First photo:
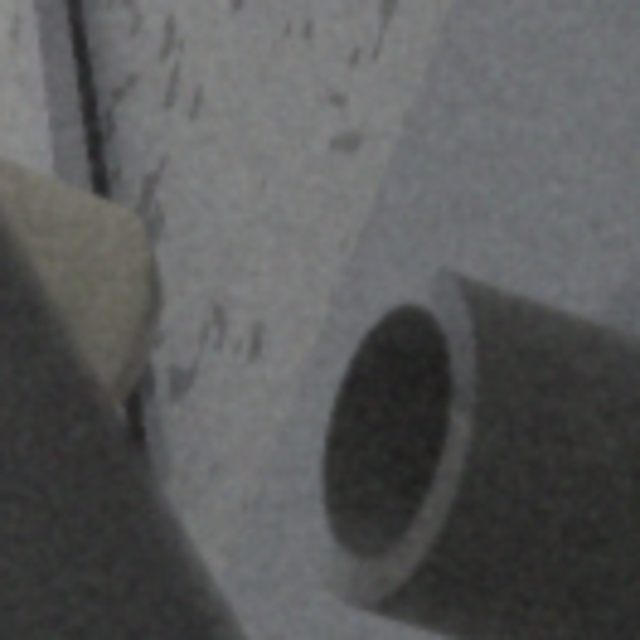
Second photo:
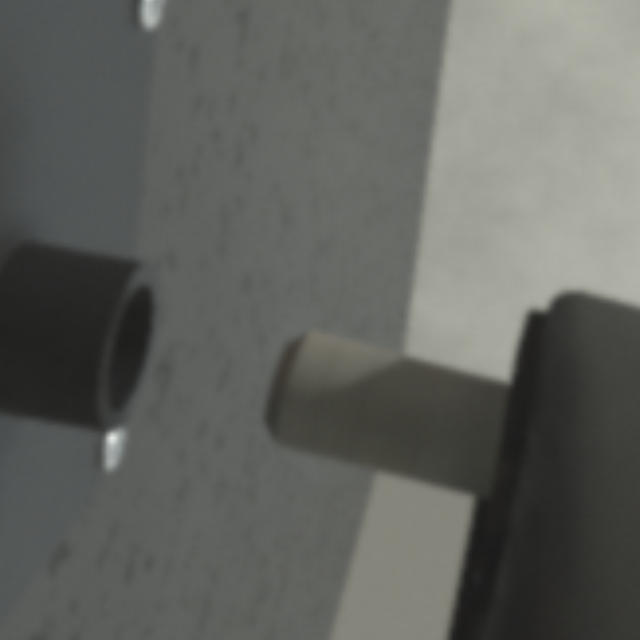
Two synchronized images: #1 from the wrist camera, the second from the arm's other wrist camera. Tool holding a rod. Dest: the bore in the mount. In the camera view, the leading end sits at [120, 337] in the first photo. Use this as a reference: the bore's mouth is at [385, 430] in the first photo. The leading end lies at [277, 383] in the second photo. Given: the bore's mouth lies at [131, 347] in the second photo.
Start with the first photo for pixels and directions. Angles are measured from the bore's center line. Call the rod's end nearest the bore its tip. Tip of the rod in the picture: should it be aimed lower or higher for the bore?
higher

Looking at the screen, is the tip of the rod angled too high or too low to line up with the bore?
Too low

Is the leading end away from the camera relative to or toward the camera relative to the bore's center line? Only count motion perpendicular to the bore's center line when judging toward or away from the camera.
Toward

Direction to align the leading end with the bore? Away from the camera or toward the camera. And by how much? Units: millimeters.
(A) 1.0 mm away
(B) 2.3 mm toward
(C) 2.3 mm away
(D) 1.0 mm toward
A

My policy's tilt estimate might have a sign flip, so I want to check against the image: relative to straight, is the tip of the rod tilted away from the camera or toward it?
The tip is tilted away from the camera.

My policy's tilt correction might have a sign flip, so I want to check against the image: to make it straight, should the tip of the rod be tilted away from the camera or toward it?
The tip should be tilted toward the camera.

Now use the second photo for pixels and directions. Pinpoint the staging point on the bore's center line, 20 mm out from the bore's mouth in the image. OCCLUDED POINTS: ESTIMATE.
[382, 392]

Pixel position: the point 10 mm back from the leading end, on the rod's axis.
[400, 415]

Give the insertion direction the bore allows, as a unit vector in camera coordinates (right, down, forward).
[-0.98, -0.18, -0.04]

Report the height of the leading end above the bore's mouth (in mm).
11.8

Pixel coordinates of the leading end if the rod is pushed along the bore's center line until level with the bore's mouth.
[127, 356]

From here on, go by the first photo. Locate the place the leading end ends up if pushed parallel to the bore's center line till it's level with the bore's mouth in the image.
[396, 431]

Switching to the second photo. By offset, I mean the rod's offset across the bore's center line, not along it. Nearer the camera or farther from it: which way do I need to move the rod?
Farther from it.

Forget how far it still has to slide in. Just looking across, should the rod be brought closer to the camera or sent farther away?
farther away

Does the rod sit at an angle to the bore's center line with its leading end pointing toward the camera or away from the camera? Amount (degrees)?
1.4° toward
